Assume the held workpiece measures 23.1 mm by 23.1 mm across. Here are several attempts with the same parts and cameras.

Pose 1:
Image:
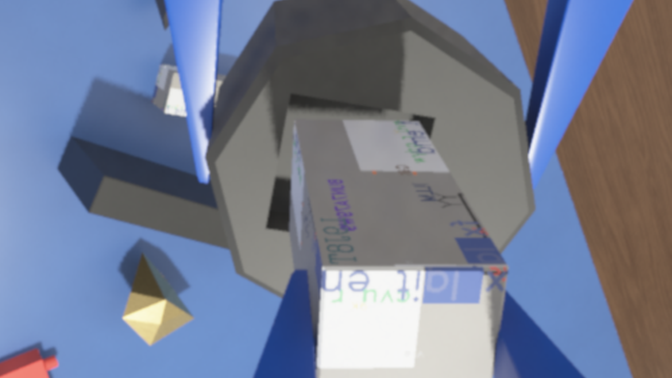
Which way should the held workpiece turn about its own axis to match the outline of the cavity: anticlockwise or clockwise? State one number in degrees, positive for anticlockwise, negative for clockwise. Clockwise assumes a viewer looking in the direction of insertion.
-8

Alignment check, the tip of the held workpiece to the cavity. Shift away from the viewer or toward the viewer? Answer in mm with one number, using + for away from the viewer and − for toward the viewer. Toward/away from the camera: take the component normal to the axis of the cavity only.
3.4

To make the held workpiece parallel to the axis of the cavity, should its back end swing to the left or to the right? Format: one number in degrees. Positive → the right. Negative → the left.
-1

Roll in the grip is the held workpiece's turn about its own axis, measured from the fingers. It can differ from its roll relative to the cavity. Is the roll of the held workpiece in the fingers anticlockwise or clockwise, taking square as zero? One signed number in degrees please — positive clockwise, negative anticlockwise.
3

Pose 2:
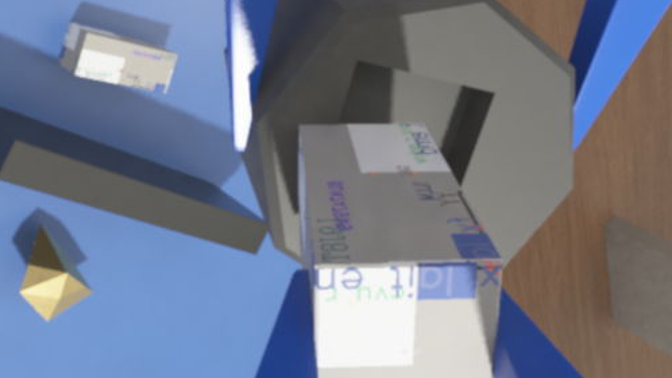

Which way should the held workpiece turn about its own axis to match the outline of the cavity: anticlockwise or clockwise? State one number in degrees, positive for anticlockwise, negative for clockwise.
-16

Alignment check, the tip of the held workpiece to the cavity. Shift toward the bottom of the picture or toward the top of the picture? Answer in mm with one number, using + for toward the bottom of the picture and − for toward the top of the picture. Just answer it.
-4.3

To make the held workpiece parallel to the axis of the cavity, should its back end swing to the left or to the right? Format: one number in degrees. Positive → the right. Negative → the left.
9

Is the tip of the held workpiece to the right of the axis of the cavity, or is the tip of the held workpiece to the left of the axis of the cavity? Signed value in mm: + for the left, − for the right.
10.3

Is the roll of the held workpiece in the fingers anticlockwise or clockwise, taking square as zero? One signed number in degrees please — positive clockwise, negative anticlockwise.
0

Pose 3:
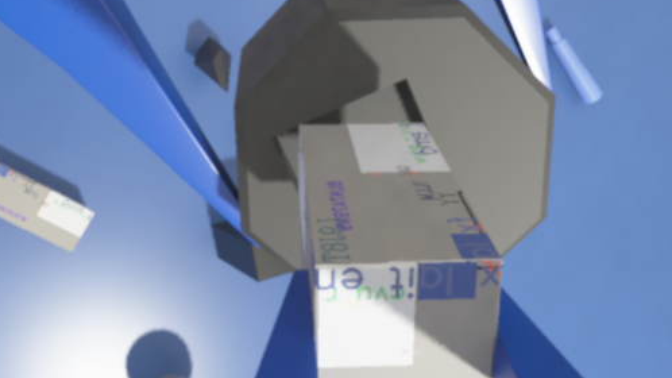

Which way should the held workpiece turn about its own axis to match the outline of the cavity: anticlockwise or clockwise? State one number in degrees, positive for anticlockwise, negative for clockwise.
24

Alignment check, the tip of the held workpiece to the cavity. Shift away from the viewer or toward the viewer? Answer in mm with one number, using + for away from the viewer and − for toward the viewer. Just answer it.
2.8

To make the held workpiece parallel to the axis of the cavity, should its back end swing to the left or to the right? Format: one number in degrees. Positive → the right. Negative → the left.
0

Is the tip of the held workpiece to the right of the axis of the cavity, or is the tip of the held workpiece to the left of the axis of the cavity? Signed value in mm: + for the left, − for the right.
1.9

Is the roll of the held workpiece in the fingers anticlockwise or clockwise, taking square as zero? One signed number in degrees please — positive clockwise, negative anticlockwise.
0

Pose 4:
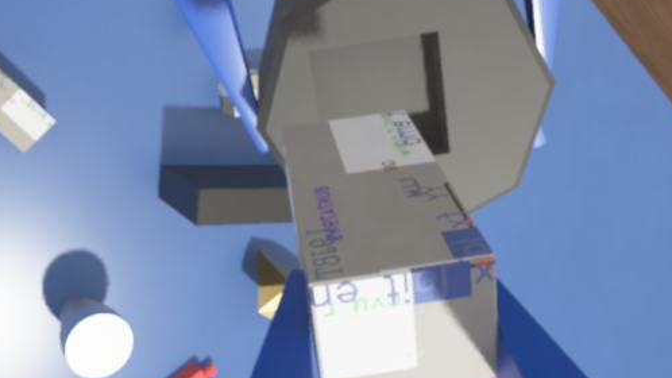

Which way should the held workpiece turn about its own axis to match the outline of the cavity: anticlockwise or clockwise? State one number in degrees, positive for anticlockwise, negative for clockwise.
2

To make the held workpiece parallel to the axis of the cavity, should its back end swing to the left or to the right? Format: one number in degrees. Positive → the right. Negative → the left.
-2

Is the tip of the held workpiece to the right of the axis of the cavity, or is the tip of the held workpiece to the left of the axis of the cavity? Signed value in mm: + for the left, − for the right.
11.2

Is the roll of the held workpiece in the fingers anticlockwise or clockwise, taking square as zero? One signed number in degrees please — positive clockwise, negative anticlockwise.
-7

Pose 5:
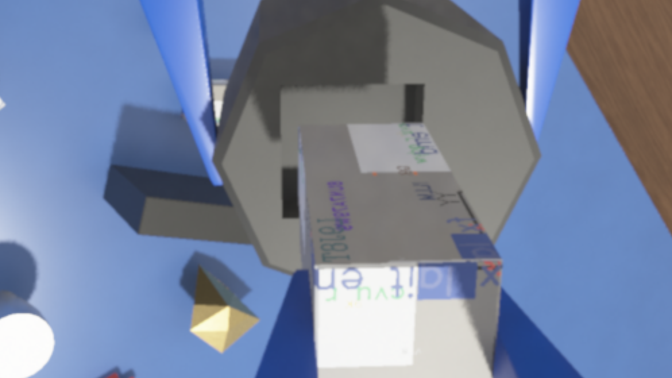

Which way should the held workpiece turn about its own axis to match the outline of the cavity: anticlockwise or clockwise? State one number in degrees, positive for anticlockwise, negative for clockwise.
0

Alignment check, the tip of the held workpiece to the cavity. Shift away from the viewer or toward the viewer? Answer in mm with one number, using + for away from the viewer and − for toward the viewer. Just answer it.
0.0

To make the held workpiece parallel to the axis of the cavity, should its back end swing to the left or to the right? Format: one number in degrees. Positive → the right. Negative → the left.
0

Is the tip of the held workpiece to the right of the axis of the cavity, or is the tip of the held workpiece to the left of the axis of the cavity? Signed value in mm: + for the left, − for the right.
0.0

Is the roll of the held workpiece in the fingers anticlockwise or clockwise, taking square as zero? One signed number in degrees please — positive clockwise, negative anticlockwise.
0

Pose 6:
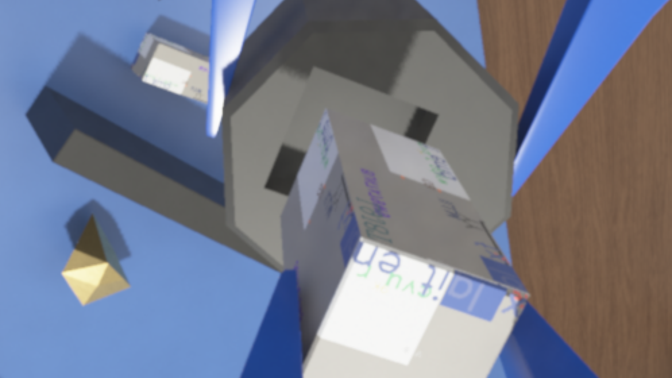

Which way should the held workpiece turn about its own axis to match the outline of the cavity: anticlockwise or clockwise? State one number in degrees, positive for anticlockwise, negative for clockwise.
0

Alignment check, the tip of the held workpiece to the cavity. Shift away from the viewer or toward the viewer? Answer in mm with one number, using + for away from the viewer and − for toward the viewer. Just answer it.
2.3

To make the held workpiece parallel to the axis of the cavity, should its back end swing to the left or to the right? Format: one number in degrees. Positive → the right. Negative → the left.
0

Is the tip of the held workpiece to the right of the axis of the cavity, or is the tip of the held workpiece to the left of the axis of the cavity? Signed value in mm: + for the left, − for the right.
0.2

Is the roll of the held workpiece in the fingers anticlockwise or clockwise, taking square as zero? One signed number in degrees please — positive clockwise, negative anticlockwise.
22

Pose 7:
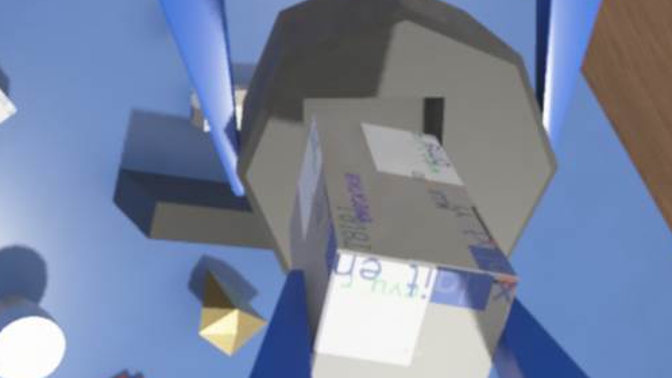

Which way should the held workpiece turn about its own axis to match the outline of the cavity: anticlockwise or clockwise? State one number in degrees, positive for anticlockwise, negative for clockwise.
12

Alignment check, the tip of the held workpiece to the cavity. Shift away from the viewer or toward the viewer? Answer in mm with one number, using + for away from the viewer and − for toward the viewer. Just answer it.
4.8

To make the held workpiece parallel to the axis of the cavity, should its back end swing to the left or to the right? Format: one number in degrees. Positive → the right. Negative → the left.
0

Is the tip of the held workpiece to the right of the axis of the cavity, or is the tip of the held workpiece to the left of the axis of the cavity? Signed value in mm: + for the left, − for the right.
3.3

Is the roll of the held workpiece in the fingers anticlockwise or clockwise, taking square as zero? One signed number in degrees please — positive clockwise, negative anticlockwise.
12

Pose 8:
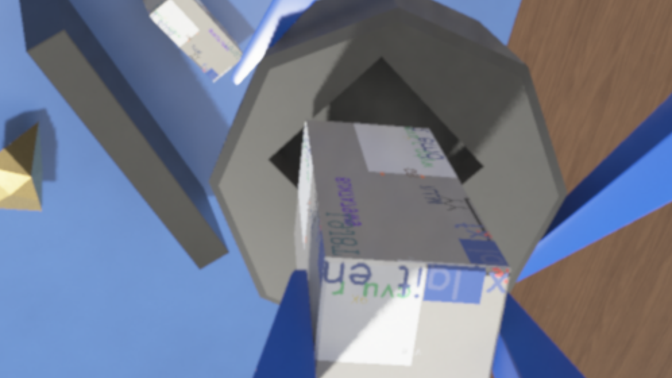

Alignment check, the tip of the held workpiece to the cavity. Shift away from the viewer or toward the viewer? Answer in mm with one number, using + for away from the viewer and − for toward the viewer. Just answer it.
-2.5

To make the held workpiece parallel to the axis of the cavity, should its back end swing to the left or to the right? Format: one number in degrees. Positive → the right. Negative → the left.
-4

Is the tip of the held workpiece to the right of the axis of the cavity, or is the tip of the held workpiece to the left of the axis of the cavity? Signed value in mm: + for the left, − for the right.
3.4

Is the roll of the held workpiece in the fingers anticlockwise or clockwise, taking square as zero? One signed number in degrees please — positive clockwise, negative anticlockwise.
5
